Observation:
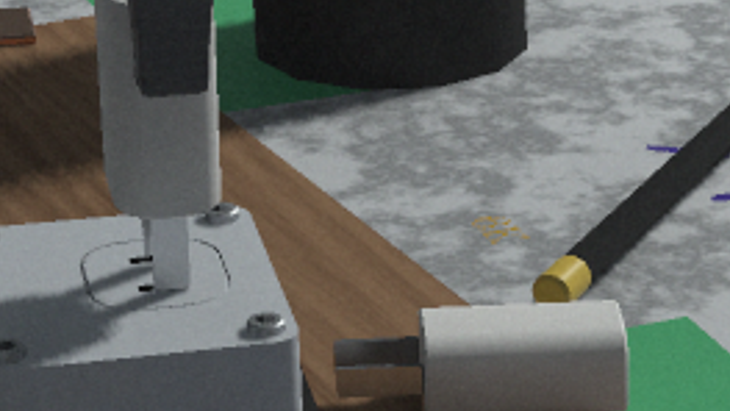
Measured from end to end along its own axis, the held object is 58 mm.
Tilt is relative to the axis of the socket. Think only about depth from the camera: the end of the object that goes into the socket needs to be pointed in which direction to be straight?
Toward the camera

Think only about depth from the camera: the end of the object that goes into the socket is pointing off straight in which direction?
Away from the camera

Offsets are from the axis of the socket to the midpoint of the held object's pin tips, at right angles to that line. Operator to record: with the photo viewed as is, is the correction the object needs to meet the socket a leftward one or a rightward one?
Leftward

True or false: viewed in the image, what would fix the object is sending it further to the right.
False
